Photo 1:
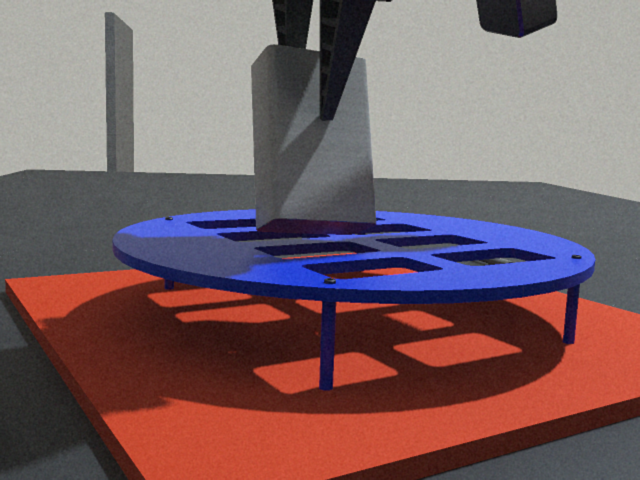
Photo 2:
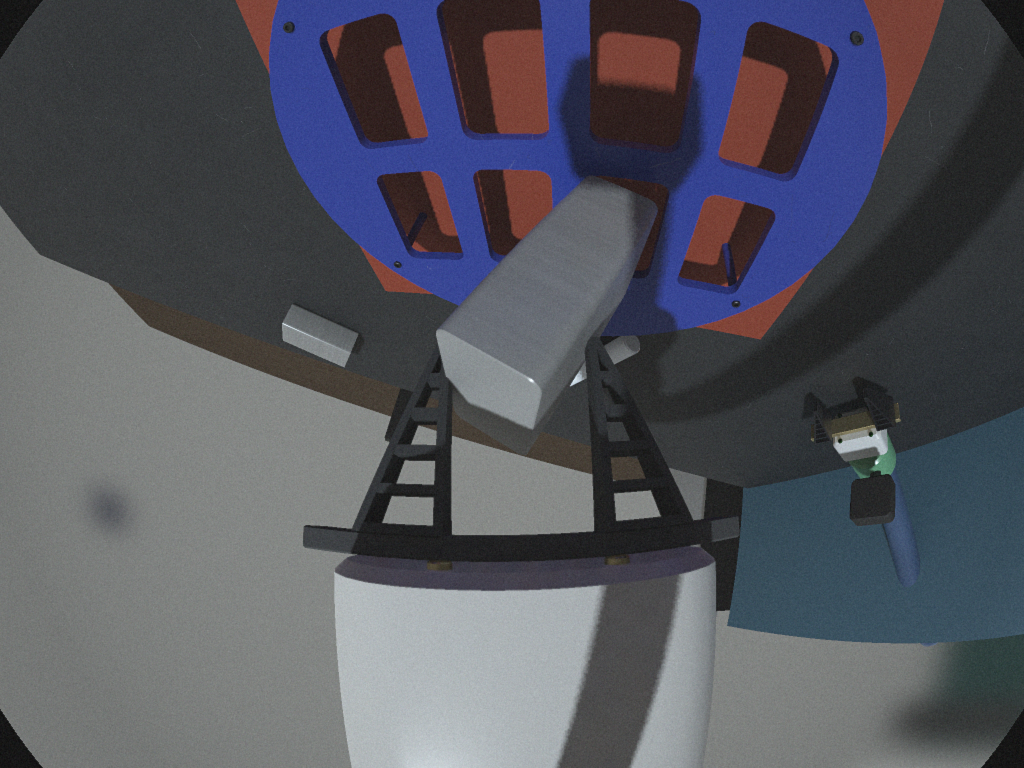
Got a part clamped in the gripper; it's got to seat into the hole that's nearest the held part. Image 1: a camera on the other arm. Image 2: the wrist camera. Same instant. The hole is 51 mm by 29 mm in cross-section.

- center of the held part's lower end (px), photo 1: (316, 227)
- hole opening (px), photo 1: (317, 249)
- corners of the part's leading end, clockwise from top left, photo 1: (253, 231), (275, 218), (379, 223), (352, 235)
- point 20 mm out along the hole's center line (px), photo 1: (319, 203)
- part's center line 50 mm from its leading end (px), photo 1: (311, 120)
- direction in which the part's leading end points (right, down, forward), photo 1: [0.05, 0.98, -0.19]
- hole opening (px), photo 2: (622, 232)
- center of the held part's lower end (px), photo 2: (607, 241)
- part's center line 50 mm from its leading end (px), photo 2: (540, 331)
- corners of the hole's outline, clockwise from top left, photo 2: (587, 174), (671, 185), (647, 280), (582, 270)
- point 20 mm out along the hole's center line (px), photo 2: (620, 269)
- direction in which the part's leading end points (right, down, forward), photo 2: [0.53, -0.74, 0.41]
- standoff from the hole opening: 8.6 mm
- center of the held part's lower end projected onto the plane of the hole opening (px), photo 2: (608, 226)
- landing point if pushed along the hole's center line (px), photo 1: (315, 246)

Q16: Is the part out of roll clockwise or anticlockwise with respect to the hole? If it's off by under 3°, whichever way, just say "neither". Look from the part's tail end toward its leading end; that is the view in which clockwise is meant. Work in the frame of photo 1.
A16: clockwise

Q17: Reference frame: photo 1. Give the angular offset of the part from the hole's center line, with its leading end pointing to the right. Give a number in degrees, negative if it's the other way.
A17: +5

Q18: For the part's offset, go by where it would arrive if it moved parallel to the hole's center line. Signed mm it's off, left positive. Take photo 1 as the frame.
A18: 0.9 mm

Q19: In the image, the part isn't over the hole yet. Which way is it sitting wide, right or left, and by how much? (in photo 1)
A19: Left, 0.9 mm

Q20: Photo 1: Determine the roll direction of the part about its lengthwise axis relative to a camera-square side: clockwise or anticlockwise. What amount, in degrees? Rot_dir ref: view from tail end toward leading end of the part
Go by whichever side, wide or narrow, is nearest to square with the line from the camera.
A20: anticlockwise, 24°

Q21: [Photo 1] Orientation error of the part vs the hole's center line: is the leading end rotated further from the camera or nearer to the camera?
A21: nearer

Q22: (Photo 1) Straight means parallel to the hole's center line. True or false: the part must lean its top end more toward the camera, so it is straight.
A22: True

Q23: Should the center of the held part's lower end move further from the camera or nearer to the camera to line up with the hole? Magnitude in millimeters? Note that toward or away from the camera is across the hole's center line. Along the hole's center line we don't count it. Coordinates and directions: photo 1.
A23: nearer, 6.1 mm

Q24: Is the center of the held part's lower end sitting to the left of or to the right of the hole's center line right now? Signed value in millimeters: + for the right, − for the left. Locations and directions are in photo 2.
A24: -5.5

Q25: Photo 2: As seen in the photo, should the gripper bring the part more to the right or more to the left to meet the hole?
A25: It should bring it more to the right.

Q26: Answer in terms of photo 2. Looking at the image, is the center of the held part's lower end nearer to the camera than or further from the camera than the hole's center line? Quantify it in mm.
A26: nearer, 2.7 mm
